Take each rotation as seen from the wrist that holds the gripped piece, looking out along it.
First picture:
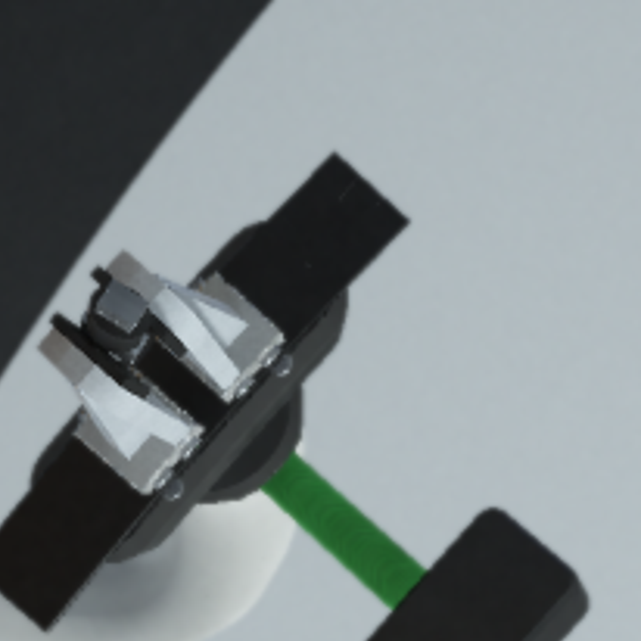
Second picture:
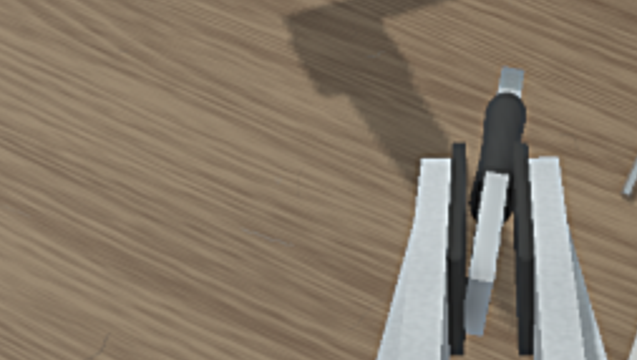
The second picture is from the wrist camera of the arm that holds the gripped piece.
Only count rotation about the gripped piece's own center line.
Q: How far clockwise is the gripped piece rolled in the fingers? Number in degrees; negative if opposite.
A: 9

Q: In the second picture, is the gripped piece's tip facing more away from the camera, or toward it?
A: away
